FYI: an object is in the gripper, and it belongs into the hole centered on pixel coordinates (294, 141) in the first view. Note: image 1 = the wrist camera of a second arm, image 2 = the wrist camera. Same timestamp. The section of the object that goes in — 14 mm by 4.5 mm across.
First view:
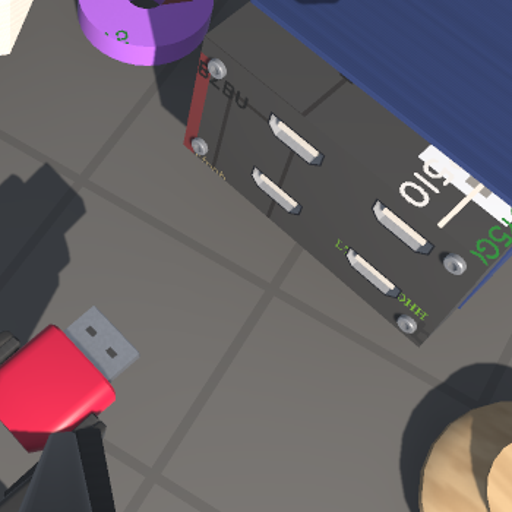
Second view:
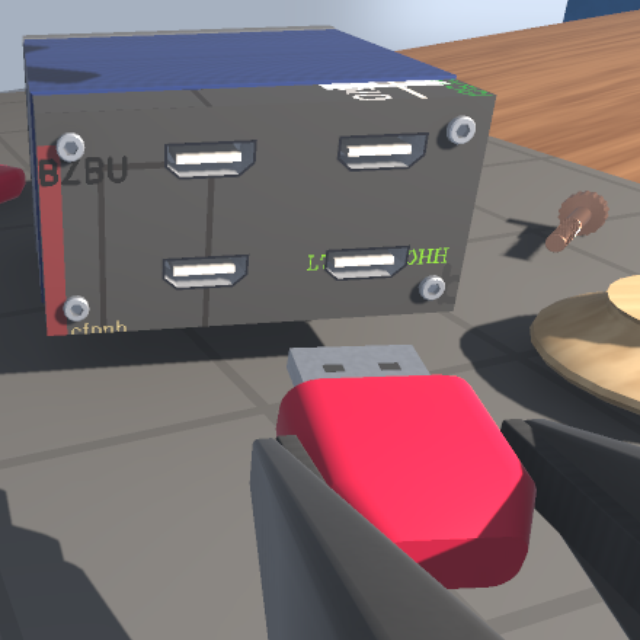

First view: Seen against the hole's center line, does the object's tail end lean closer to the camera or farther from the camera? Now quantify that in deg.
farther, 8°
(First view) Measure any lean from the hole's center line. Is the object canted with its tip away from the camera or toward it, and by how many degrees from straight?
Tip toward the camera, 8°
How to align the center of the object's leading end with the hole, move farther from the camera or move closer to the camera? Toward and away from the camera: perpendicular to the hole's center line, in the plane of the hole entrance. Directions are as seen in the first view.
closer
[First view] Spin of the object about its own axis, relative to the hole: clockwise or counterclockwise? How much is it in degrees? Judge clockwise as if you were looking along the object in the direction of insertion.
clockwise, 1°
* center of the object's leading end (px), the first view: (117, 332)
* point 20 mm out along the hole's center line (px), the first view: (233, 194)
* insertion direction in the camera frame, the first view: [0.72, -0.62, 0.32]
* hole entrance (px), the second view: (210, 160)
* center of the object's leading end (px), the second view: (346, 361)
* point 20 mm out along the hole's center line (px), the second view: (238, 195)
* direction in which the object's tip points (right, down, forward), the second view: [-0.05, -0.59, 0.81]
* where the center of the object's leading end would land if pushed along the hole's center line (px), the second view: (230, 204)
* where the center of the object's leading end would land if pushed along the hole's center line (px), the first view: (300, 173)
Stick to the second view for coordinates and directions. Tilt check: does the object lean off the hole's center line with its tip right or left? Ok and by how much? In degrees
right, 2°
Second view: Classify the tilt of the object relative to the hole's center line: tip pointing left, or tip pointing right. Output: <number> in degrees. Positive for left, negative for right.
-2
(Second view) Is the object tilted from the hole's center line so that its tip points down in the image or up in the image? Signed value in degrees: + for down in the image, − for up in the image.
-8
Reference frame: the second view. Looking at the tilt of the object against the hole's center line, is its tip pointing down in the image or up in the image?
up
